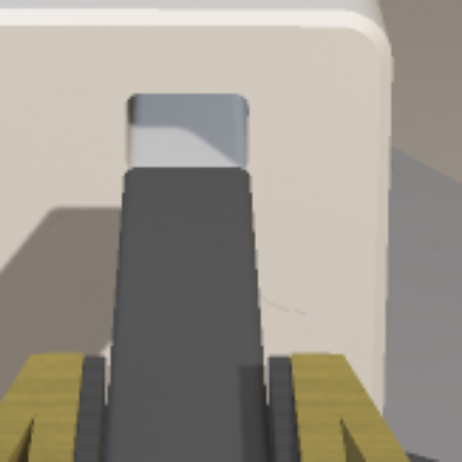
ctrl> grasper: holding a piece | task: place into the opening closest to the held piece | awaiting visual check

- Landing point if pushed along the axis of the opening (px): (187, 144)
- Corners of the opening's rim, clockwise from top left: (126, 93), (248, 93), (248, 173), (126, 172)
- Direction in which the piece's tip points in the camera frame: [0.00, -0.23, 0.97]
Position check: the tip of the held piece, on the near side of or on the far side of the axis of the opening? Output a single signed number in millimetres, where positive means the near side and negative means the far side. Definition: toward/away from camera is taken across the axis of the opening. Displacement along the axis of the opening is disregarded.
-1
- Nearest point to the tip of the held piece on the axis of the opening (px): (187, 195)
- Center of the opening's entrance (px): (187, 133)
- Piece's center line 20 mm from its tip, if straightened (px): (187, 322)
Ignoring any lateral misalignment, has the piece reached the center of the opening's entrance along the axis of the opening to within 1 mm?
No
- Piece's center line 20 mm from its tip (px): (187, 322)
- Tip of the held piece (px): (187, 207)
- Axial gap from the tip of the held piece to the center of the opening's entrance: 13 mm
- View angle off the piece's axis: 23°
